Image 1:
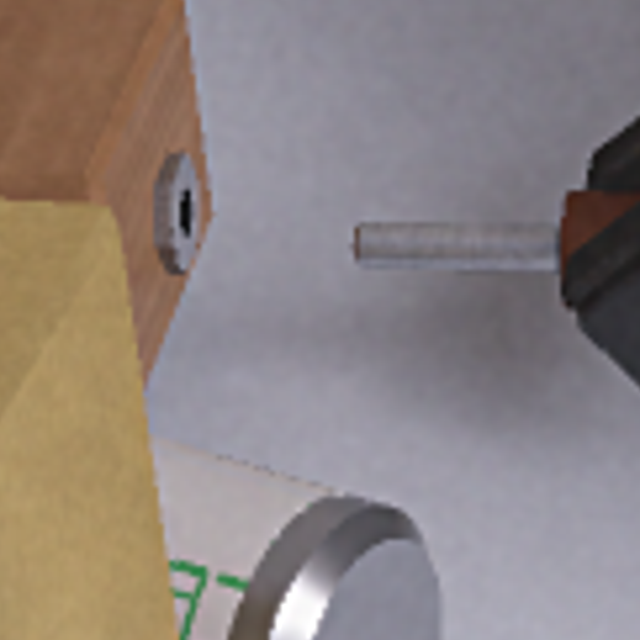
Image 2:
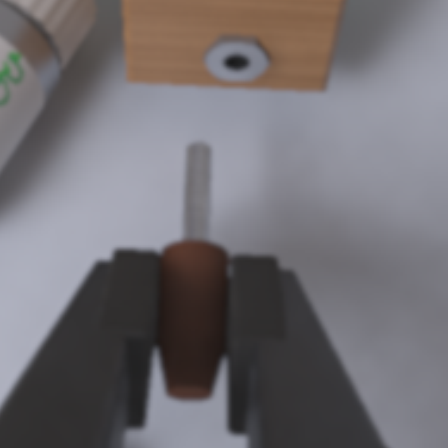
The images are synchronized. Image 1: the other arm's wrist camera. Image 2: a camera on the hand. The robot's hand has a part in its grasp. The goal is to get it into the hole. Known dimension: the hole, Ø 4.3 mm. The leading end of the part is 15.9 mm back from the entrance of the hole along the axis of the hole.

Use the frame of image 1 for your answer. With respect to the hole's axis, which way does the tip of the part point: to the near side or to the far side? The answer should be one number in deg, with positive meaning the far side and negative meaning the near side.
-2
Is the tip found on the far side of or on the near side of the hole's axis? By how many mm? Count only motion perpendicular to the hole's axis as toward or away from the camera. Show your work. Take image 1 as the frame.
Image 1: tip at (355, 244), hole at (185, 212)
Image 2: tip at (199, 146), hole at (236, 62)
Let g be the gap along the axis, d the offset away from image 1's camera, and s the offset downward in image 1
s ≈ 2.6 mm
In image 1 it looks 14.4 mm out along the axis: 0.97 g + 0.24 d = 14.4
In image 2 it looks -5.1 mm across the axis (right is positive): 0.83 d - 0.55 s = -5.1
Solving: g = 15.9 mm, d = -4.4 mm
Answer: near side, 4.4 mm
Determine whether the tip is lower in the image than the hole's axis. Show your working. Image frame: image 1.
Tip at (355, 244), hole at (185, 212)
Gap along the axis ≈ 15.9 mm
Pushed straight in, it lands at (173, 243)
Its miss has a component of 30.8 px toward the bottom of the picture
Scale that way ≈ 11.73 px/mm
Offset = 30.8 / 11.73 = 2.6 mm
Answer: yes
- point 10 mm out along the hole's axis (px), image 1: (298, 213)
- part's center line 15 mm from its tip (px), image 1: (531, 249)
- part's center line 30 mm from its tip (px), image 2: (191, 333)
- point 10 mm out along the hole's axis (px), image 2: (234, 115)
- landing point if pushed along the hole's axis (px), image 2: (203, 60)
